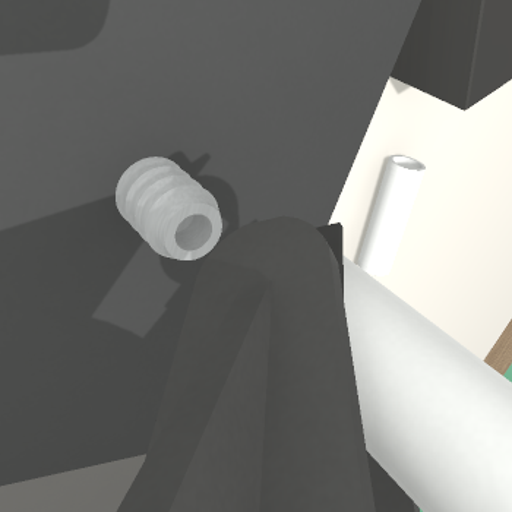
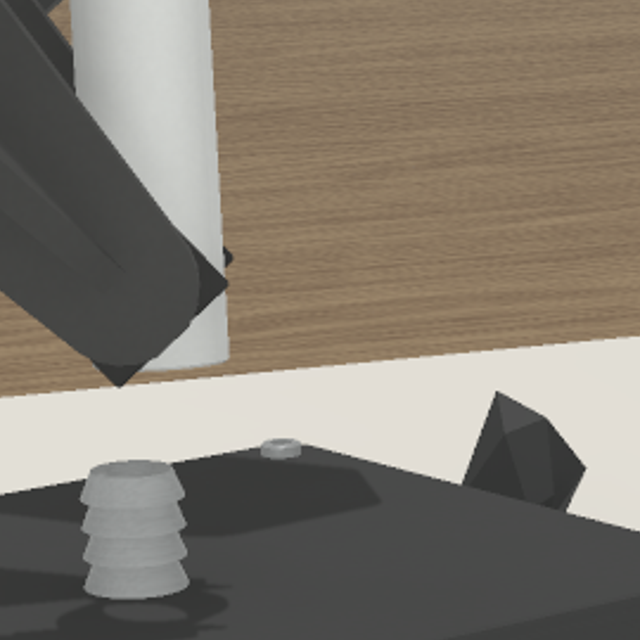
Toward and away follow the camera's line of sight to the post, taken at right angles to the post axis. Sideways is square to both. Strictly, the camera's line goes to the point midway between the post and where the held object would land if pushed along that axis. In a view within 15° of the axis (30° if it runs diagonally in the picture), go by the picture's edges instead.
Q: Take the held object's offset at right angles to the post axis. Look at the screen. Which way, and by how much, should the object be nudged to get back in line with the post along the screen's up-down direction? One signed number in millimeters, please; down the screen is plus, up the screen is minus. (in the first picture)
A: +3.4 mm

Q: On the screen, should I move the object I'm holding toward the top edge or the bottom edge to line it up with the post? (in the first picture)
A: bottom

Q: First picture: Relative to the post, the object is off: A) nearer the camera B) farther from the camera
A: B

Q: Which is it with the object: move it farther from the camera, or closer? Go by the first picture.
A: Move it closer to the camera, 4.4 mm.

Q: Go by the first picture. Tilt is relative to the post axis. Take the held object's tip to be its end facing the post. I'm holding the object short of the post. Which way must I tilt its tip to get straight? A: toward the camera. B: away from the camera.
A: A

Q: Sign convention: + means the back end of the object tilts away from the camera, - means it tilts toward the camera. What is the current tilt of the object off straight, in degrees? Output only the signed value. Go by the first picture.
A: -6

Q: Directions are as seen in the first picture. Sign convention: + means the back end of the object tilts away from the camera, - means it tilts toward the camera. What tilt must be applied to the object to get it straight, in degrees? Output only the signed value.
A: +6
